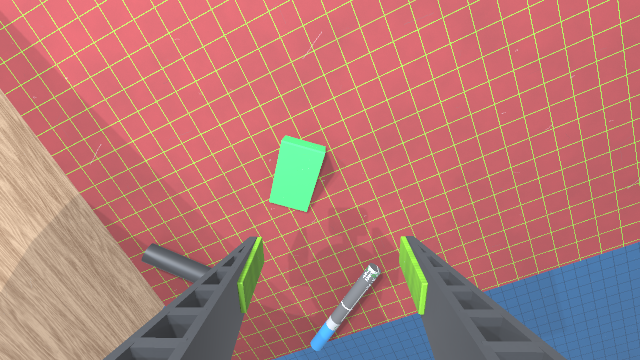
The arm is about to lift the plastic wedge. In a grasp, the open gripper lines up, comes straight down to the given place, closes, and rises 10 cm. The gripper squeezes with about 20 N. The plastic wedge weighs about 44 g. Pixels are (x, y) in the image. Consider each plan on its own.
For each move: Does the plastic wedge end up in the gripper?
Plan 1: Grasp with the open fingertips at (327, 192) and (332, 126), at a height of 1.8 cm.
No.
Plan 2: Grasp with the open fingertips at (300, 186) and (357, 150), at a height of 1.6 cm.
No.
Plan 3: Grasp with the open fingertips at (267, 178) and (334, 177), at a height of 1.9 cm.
No.
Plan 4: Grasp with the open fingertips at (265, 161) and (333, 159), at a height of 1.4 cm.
Yes.
